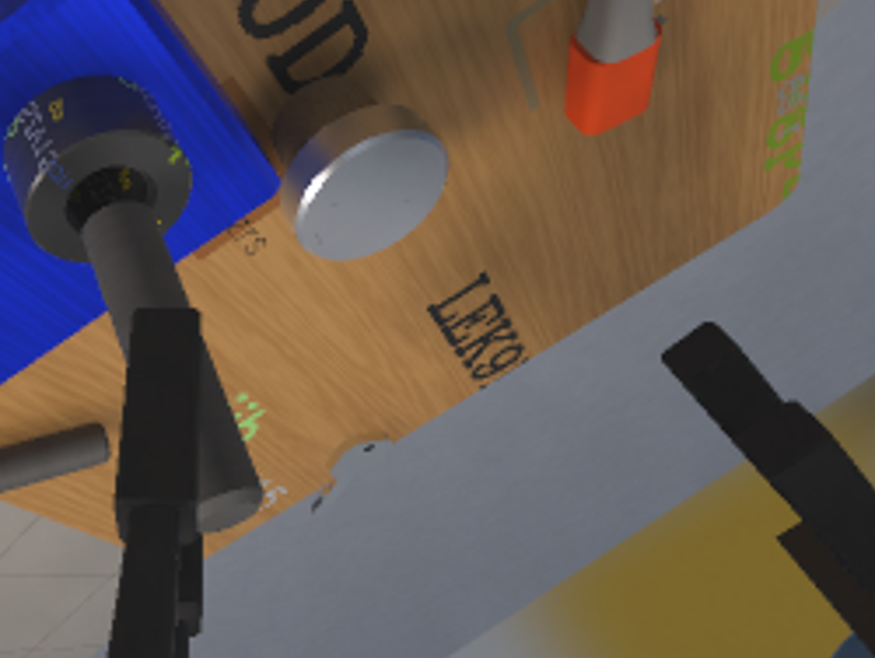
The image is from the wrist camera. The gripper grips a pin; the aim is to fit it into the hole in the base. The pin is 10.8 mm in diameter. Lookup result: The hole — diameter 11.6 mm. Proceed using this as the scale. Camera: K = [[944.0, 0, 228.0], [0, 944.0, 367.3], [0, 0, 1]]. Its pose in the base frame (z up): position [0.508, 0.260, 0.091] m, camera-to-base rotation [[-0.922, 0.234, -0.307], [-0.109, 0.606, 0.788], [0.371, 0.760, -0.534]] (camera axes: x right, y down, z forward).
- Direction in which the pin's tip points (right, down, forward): [-0.34, -0.84, 0.43]
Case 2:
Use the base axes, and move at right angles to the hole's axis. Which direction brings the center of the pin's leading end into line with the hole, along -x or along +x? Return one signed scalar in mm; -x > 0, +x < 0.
0
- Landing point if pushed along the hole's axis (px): (112, 211)
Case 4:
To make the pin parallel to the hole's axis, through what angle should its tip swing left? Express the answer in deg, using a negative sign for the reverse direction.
+3.4
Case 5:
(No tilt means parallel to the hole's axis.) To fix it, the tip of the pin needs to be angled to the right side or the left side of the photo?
It needs to be angled to the left side.
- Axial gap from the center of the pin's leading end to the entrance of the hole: 2 mm
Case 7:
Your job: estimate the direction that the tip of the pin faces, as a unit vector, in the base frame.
[-0.02, -0.13, -0.99]
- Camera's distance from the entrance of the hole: 13.8 cm
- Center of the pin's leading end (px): (116, 219)
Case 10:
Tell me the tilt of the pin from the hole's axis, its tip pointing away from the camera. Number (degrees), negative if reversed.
-6.7
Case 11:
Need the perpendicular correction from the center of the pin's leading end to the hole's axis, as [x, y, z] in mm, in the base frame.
[0.1, -1.7, 0.0]
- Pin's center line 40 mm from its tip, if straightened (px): (217, 443)
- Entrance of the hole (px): (111, 202)
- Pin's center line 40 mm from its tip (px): (207, 465)
